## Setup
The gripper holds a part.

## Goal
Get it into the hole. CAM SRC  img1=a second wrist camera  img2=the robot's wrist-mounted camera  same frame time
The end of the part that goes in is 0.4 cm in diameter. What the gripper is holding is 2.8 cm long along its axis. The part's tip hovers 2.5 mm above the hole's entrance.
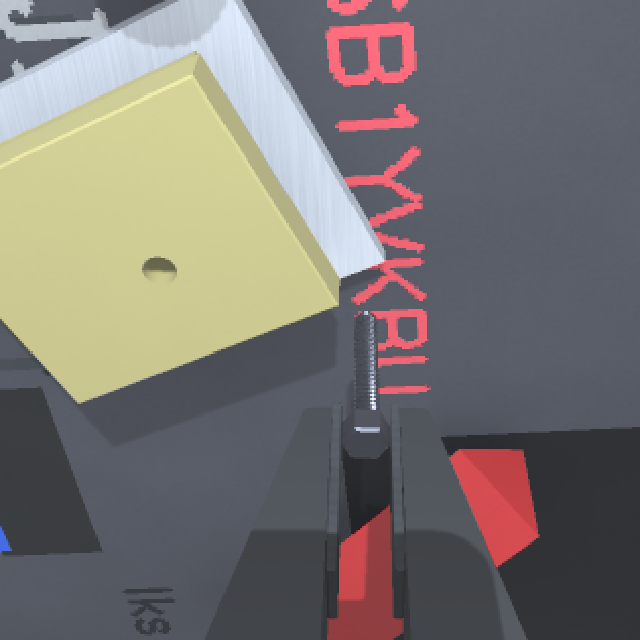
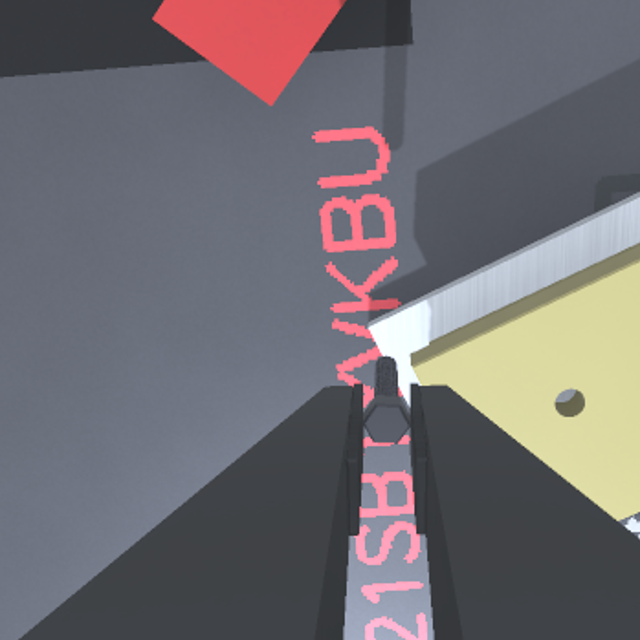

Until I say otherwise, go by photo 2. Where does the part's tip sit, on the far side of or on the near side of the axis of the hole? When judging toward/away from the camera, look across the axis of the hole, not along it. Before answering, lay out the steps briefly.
Photo 2: tip at (386, 366), hole at (570, 403)
Photo 1: tip at (365, 320), hole at (159, 271)
Let g be the gap along the axis, d the offset away from photo 2's camera, and s the offset to the right in photo 2
s ≈ -29.2 mm
In photo 2 it looks -21.8 mm out along the axis: 0.4 g + 0.89 d + 0.21 s = -21.8
In photo 1 it looks -1.7 mm out along the axis: 0.62 g - 0.61 d + 0.5 s = -1.7
Solving: g = 2.4 mm, d = -18.7 mm
Answer: Near side
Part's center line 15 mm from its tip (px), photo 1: (365, 382)
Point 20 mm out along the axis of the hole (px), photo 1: (134, 352)
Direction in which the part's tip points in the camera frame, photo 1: [0.00, -0.58, 0.81]
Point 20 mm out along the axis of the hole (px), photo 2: (596, 446)
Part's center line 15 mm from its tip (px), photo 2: (386, 394)
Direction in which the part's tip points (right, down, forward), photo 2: [-0.02, -0.35, 0.94]
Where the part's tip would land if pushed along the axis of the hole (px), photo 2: (386, 361)
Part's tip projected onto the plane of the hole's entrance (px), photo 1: (365, 311)
